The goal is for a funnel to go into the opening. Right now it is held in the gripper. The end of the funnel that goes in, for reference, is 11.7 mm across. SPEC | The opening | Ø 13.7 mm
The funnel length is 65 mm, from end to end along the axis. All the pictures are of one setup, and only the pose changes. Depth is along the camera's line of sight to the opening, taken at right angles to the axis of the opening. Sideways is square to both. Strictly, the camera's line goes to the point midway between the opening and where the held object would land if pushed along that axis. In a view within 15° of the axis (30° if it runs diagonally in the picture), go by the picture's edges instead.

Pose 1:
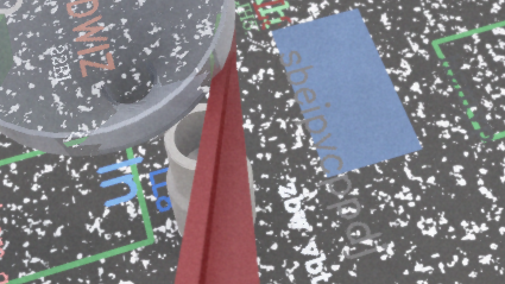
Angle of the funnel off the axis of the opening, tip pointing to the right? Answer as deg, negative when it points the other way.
+5
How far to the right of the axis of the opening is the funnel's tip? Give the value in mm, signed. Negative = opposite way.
-10.7
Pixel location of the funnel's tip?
x=152, y=120
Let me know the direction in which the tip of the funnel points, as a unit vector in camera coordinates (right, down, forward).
[0.03, 0.40, 0.92]

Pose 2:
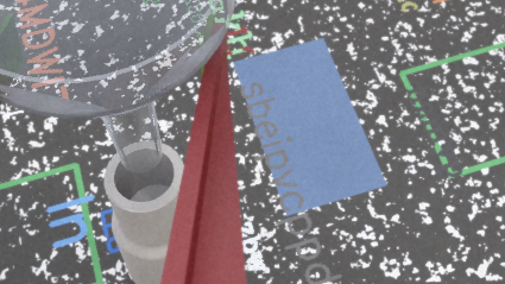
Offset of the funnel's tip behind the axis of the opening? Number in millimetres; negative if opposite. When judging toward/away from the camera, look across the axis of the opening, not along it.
+2.0
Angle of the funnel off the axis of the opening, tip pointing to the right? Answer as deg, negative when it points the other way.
0
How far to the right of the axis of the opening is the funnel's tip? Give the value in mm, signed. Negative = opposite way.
+0.7
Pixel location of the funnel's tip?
x=141, y=154
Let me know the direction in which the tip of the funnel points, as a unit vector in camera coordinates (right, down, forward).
[0.00, 0.59, 0.81]

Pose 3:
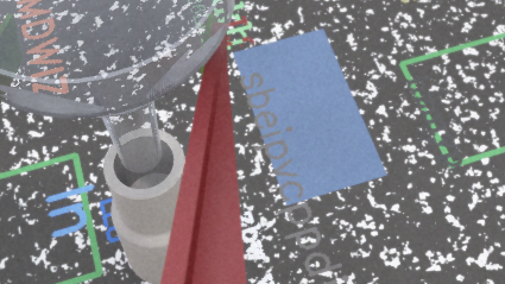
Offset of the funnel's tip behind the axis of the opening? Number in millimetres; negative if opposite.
0.0
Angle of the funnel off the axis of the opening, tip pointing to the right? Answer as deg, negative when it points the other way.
0
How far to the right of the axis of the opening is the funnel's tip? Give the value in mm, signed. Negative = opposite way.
0.0
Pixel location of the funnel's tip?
x=141, y=154
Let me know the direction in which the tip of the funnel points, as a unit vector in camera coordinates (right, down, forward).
[0.00, 0.59, 0.81]

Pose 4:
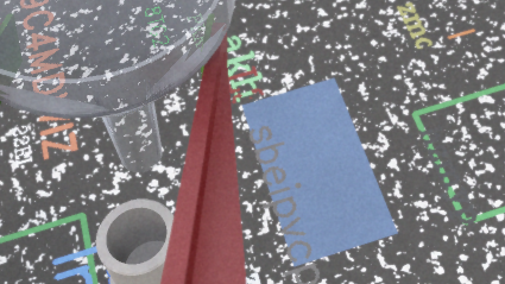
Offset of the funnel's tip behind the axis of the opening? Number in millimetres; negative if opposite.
+12.5
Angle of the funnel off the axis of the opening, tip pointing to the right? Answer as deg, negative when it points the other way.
-3
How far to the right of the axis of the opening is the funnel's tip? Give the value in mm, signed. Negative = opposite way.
+8.4
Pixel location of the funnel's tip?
x=141, y=154
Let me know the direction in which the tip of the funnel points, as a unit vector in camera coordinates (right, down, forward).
[0.00, 0.59, 0.81]

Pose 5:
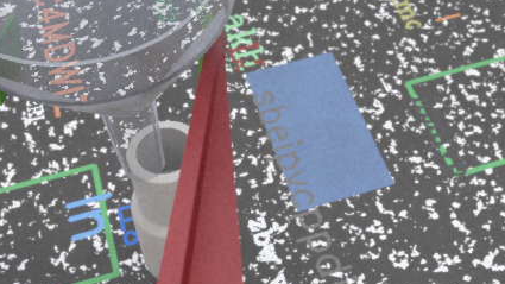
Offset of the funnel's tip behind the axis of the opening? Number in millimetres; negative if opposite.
-10.3
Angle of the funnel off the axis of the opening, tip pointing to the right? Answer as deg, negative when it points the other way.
+1
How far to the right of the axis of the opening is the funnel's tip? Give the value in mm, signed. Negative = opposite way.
-5.2
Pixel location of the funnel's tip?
x=144, y=163
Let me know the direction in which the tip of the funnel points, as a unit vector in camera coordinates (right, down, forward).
[0.02, 0.64, 0.76]

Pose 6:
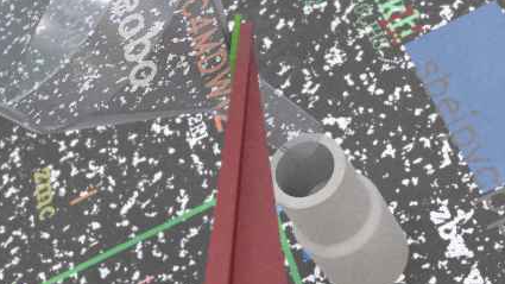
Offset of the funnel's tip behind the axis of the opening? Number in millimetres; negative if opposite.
+2.0
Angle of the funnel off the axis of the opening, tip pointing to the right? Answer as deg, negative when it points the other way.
+18
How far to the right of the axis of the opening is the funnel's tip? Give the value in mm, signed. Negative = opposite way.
+3.8
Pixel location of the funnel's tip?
x=305, y=139
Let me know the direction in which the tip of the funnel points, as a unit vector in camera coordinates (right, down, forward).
[0.66, 0.48, 0.58]
